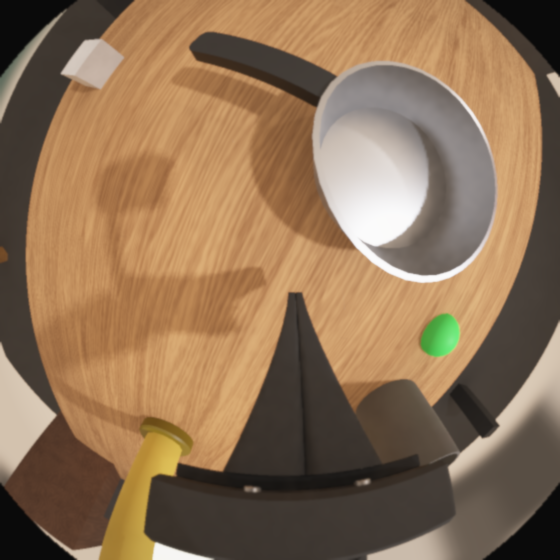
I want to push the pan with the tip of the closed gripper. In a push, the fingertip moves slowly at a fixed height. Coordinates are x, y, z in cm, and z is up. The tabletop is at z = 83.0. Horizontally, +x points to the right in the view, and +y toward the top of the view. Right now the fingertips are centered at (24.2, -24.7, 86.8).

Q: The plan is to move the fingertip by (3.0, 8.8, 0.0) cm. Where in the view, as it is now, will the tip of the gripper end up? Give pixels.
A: (344, 162)

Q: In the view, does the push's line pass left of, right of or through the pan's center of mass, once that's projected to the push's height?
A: Left of it

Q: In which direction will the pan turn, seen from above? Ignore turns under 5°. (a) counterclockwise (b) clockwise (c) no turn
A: b

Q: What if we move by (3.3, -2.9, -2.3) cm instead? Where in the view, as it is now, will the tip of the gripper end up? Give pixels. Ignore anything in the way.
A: (331, 321)

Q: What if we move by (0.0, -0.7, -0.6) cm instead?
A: (293, 305)
